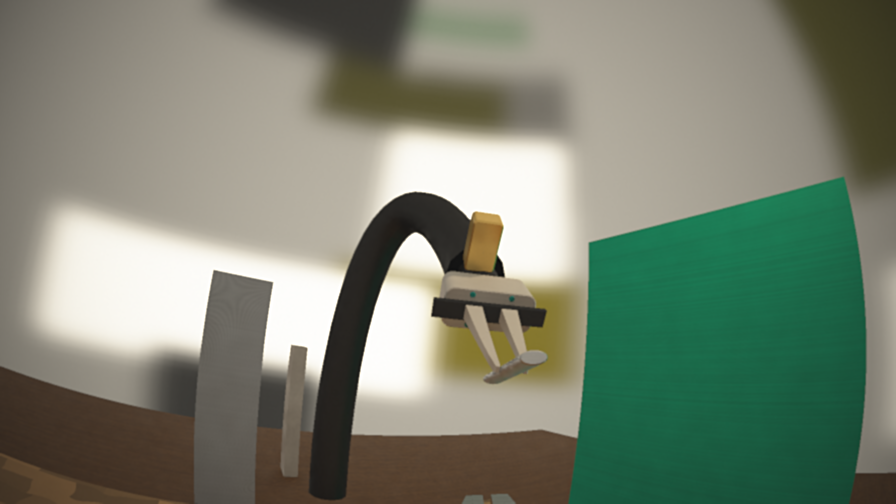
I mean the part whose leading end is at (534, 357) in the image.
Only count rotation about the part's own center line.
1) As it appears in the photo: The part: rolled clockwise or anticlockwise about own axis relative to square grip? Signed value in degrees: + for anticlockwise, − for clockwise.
7
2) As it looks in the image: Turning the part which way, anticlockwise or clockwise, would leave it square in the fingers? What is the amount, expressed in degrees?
clockwise, 7°
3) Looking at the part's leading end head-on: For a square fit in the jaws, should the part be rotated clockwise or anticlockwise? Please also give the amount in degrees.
clockwise, 7°
